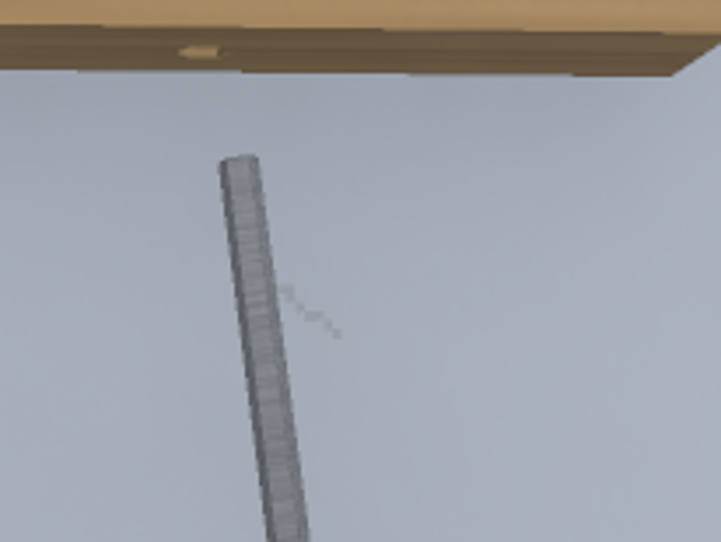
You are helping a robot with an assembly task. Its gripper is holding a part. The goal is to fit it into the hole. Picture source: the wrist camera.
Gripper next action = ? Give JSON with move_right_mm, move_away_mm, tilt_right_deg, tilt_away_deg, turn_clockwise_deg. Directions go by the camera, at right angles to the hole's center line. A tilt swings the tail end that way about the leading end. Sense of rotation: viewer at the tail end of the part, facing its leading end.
{"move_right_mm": -2.7, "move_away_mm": -0.3, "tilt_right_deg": -8, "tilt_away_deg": 1, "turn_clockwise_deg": 3}
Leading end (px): (238, 158)
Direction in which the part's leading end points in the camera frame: [-0.14, -0.97, 0.18]
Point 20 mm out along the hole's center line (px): (199, 314)
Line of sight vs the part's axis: 81.4 deg
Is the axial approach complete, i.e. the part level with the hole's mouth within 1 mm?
No
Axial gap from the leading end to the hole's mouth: 8.2 mm
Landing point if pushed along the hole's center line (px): (239, 54)
